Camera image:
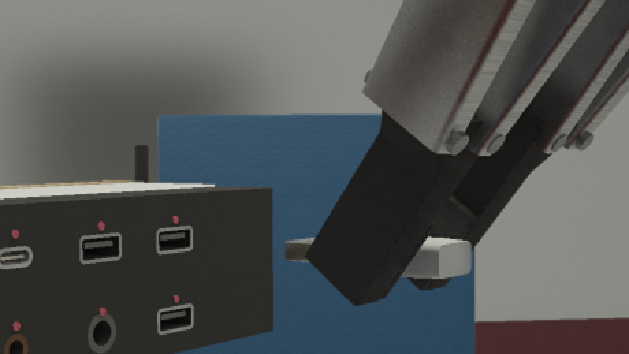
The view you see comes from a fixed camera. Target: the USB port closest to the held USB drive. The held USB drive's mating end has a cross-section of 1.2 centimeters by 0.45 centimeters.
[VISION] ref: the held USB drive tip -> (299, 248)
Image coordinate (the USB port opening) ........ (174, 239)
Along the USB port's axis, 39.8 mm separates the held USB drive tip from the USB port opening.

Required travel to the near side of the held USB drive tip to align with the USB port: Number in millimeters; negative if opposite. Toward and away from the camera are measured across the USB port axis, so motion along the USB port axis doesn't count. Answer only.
0.1
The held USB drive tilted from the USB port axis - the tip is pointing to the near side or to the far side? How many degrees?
0.4 deg to the far side
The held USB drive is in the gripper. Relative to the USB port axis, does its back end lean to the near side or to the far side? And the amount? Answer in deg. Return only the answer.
0.4 deg to the near side
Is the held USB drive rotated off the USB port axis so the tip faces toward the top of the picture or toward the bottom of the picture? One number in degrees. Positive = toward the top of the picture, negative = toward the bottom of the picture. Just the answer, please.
0.0
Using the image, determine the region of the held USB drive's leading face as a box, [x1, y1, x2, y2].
[284, 237, 313, 260]
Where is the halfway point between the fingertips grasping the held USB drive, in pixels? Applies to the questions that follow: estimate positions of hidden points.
(377, 271)
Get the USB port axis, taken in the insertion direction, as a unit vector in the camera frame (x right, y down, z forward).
[-0.76, -0.01, 0.65]
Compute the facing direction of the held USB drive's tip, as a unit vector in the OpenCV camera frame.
[-0.76, -0.01, 0.65]
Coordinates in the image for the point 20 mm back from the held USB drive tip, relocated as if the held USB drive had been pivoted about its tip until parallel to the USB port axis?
(370, 253)
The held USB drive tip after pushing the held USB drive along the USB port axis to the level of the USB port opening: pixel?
(175, 240)
